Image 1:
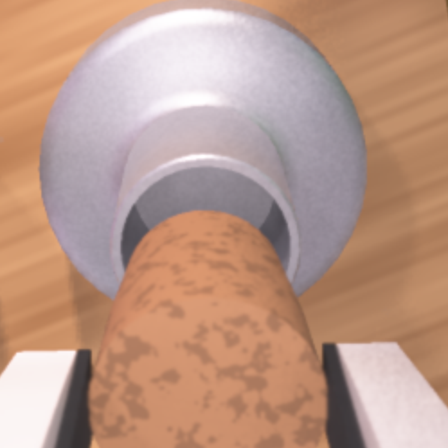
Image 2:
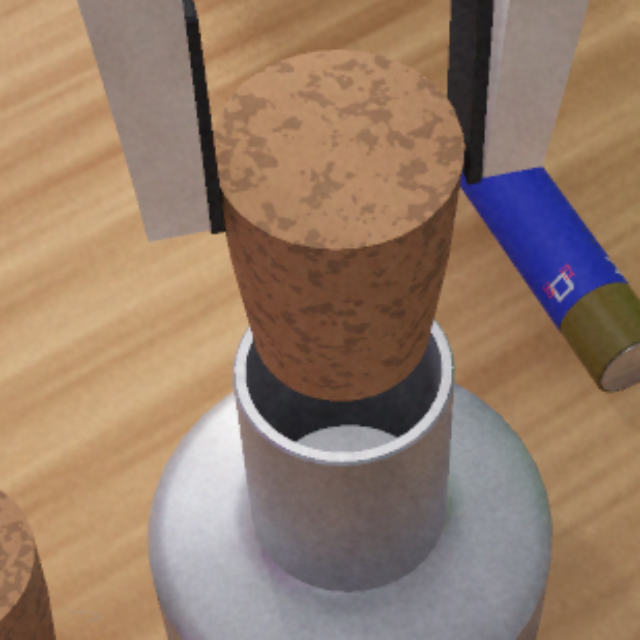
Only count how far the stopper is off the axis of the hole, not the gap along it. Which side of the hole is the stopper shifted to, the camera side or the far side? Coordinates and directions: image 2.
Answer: The camera side, 1.2 mm.
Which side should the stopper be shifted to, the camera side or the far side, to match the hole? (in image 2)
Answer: The far side, 1.2 mm.
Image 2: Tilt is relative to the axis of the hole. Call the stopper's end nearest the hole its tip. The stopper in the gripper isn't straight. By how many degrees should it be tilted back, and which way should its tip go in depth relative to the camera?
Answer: 3°, tip toward the camera
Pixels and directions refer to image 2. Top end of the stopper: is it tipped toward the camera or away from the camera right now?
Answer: toward
